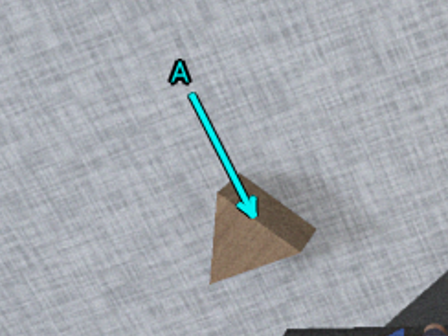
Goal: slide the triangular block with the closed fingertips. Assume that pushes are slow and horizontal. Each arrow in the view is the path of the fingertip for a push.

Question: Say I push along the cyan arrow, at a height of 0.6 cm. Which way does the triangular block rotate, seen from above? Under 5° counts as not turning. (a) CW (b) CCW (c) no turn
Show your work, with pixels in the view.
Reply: The push goes from (192, 95) to (253, 214).
In the view, it goes mostly down.
The center of mass is at (253, 231). Projected to the push's height, it's at (257, 226).
The push's line passes through the center of mass.
Pushing down, through the center of mass, slides it with almost no turn.
Answer: c
